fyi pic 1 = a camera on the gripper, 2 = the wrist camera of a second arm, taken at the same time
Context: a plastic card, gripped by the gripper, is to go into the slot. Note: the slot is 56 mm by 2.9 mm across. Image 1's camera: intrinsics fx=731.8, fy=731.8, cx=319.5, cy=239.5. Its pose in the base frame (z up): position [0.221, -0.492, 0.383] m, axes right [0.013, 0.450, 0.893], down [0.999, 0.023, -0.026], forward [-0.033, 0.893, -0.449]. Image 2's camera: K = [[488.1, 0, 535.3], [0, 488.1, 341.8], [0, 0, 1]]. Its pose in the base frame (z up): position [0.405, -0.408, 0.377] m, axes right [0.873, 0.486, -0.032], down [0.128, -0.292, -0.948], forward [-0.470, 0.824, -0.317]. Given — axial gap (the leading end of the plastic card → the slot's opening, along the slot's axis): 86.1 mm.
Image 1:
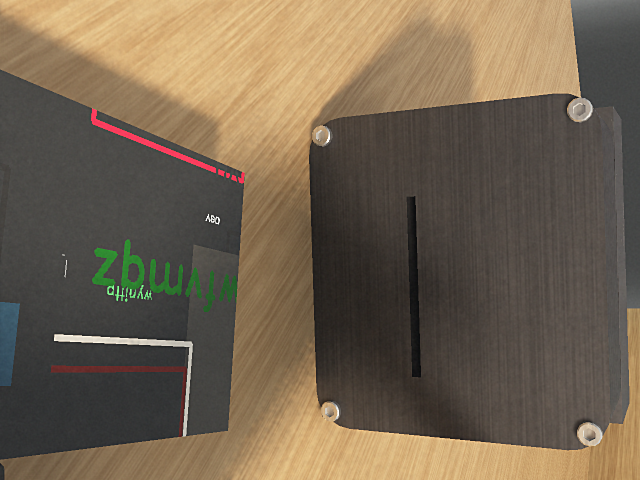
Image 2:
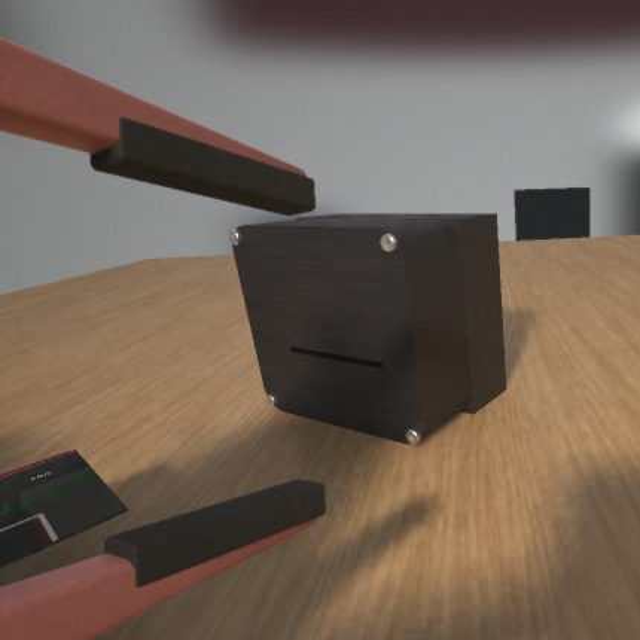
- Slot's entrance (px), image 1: x=413, y=286
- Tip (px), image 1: x=235, y=298
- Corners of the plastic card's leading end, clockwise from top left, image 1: x=241, y=179, x=244, y=179, x=229, y=423, x=225, y=423
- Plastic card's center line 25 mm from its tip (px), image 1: x=157, y=286
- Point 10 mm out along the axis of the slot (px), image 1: x=402, y=289
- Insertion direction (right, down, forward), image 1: [0.45, -0.02, 0.89]
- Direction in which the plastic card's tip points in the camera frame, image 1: [0.46, 0.15, 0.87]
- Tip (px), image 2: x=99, y=476
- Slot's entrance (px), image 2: x=334, y=357
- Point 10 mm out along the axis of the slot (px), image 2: x=315, y=364
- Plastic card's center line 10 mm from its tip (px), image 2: x=54, y=494
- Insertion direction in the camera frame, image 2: [0.45, -0.30, 0.84]
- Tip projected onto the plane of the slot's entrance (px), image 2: x=330, y=374
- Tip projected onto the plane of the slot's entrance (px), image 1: x=386, y=274
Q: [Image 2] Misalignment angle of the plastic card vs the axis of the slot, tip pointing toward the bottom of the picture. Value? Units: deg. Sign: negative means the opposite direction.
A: 3
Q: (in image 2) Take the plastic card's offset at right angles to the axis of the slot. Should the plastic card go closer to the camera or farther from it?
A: Closer
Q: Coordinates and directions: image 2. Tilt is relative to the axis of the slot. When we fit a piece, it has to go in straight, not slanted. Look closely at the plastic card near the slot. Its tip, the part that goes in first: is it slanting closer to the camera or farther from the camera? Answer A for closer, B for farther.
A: A
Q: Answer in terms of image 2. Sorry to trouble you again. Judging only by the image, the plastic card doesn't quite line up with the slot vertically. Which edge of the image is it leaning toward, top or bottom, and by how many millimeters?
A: Bottom, 7 mm
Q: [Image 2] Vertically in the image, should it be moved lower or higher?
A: Higher
